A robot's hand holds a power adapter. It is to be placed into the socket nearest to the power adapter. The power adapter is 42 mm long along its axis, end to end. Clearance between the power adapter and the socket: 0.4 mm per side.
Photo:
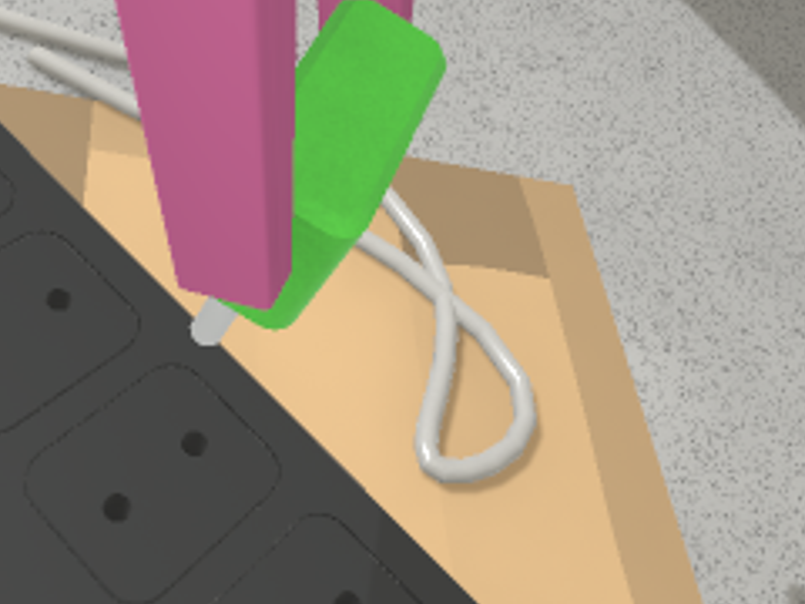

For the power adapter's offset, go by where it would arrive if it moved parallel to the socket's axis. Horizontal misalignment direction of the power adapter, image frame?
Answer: left

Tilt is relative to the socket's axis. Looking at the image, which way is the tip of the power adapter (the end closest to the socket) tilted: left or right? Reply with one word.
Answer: left

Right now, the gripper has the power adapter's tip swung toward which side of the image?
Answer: Left

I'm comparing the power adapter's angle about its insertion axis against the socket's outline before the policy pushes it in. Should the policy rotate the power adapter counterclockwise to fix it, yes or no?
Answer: No.

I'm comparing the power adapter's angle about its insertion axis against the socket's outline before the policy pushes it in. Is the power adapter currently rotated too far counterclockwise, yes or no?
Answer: Yes.

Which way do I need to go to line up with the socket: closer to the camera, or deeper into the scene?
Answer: Deeper into the scene.

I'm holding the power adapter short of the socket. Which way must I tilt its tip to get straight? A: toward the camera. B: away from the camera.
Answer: A

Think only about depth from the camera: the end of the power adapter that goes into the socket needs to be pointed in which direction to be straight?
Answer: Toward the camera

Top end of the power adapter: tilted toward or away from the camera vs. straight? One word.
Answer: toward
